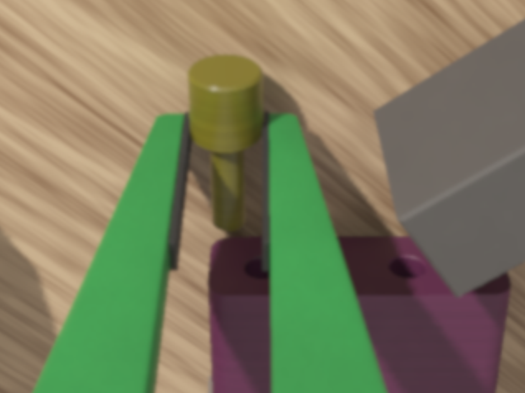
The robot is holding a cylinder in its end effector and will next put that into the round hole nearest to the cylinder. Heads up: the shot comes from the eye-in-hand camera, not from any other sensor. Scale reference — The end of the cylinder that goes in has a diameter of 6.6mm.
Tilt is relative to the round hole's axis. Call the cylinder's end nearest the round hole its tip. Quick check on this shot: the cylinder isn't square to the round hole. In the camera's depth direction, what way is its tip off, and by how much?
Away from the camera, 4°
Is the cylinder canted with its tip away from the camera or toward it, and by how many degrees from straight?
Tip away from the camera, 4°
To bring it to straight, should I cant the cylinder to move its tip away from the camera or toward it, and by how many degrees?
Tip toward the camera, 4°
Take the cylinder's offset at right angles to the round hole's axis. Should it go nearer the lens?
Yes
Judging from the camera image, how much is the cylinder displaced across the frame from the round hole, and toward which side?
7 mm toward the left
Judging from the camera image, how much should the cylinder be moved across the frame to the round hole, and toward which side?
7 mm toward the right
